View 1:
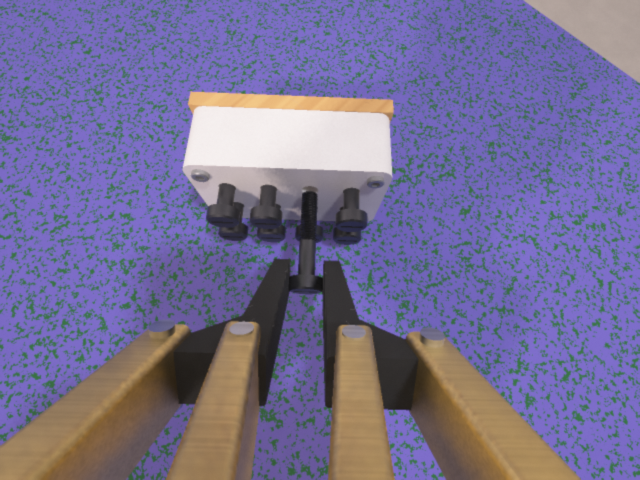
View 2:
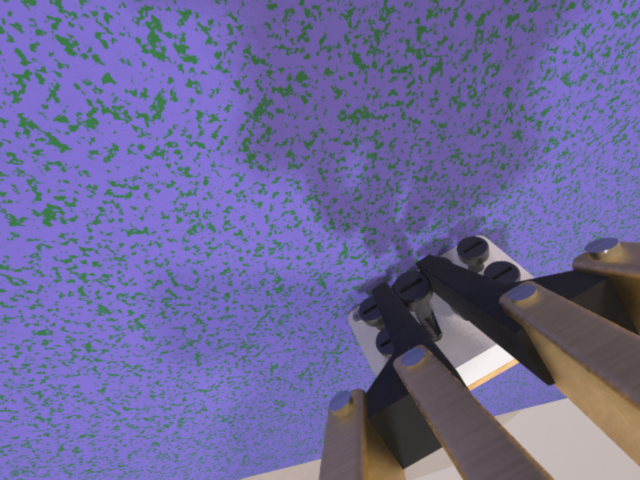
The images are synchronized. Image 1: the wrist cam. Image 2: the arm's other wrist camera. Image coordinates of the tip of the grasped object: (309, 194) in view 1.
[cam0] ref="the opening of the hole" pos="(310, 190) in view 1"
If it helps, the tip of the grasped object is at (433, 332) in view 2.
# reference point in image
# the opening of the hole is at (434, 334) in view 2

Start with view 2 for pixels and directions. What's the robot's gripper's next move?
It's lined up and straight, so guide it straight in.
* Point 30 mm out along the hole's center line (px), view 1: (306, 269)
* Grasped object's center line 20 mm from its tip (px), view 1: (307, 246)
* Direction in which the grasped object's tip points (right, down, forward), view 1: [0.03, -0.94, 0.33]
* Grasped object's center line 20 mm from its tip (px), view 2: (422, 308)
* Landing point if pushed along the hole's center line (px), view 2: (434, 334)
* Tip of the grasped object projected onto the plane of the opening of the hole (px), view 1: (310, 190)
